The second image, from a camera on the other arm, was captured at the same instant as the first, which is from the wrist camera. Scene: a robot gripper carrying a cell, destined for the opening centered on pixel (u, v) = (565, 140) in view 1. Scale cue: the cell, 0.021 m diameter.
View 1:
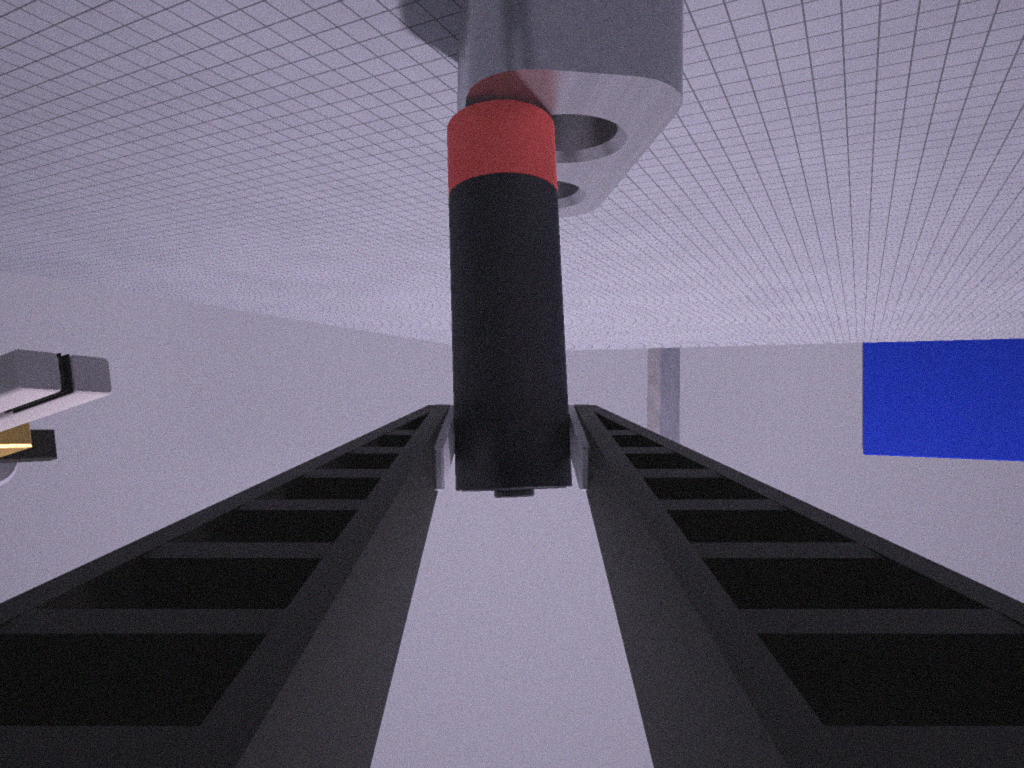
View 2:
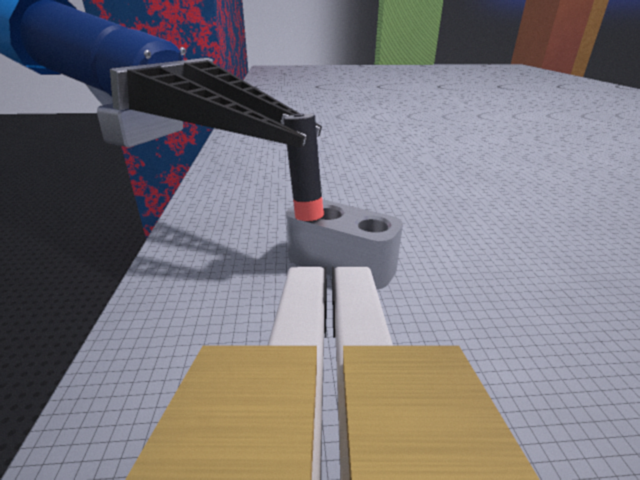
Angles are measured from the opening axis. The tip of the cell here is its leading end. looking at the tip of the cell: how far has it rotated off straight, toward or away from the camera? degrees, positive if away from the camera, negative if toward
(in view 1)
+6.6°
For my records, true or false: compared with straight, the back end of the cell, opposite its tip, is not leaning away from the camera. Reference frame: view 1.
True
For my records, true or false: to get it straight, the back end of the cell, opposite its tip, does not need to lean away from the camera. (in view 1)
False
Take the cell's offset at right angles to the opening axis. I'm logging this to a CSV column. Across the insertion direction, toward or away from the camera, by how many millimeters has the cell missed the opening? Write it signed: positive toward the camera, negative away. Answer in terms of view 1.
9.3
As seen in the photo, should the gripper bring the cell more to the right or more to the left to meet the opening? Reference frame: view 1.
It should bring it more to the right.
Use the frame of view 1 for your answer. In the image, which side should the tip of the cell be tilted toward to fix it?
Right
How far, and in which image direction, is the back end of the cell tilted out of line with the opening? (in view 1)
3.2° to the right
